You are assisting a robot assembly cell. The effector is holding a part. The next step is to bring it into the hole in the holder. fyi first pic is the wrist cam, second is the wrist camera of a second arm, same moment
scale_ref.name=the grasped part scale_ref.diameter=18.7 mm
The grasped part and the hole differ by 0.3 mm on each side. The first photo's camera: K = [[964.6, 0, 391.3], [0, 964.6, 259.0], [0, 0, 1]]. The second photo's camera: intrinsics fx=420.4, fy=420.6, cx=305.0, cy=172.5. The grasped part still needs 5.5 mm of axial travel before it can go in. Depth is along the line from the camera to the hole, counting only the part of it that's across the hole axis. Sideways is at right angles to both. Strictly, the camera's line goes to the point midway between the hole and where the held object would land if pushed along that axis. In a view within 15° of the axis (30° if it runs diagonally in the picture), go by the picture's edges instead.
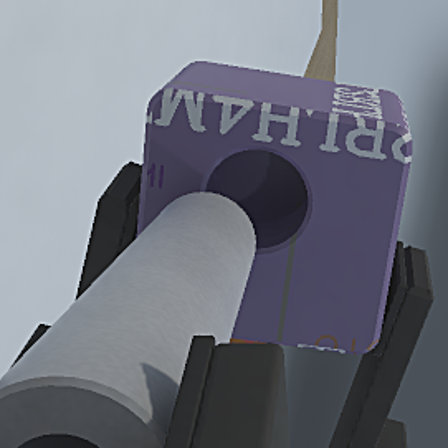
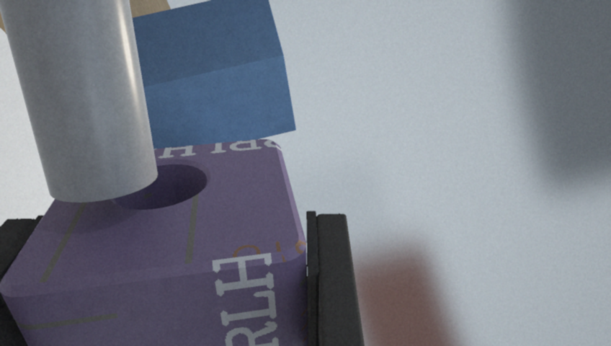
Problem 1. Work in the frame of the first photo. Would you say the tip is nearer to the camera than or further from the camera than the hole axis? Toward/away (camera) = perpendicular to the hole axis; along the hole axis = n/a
Further
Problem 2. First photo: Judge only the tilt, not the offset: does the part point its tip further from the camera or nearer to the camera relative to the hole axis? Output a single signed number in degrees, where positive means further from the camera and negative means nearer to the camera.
8
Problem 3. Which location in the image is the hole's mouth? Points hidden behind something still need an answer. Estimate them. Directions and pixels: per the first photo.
(256, 201)
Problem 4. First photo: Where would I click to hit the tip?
(204, 242)
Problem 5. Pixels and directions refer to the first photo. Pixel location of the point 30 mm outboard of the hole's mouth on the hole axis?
(237, 254)
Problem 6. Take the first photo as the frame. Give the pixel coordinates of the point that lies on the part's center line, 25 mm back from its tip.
(186, 272)
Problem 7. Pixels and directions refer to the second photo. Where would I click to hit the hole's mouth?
(160, 181)
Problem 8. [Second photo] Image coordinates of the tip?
(105, 181)
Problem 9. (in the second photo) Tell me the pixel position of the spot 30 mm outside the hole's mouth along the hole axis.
(128, 37)
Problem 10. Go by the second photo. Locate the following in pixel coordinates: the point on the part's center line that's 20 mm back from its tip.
(82, 73)
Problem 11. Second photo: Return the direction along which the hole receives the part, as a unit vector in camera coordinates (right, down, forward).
[0.03, 0.87, 0.49]
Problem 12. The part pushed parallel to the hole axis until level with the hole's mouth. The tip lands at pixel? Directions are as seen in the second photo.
(113, 205)
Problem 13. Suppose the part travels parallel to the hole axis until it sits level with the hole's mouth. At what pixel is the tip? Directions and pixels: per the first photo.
(208, 233)
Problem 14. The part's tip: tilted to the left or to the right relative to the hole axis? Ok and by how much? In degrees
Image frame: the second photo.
3 degrees left
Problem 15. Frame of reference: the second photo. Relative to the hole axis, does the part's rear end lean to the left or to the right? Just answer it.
Right
